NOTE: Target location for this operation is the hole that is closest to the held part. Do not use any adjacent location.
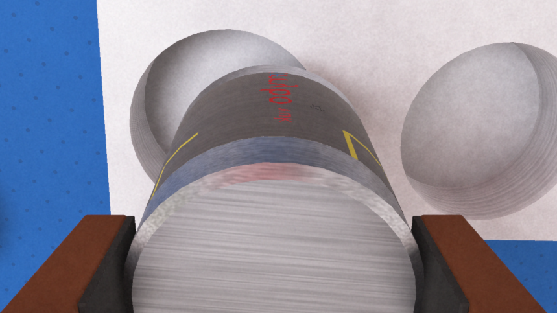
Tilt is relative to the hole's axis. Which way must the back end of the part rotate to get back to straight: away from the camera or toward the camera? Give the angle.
Toward the camera, 4°
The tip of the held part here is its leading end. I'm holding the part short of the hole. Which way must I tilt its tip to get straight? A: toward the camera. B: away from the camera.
B
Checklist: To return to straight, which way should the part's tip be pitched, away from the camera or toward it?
The tip should be pitched 4° away from the camera.
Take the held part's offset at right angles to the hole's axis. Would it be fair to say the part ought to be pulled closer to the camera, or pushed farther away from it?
pulled
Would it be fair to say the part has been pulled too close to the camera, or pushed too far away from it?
pushed
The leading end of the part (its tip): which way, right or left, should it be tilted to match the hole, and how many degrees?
Left, 3°
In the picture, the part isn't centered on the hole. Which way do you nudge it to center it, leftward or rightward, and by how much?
Leftward, 12.2 mm
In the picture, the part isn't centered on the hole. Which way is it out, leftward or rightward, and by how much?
Rightward, 12.2 mm
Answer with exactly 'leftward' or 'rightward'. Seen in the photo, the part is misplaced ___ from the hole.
rightward
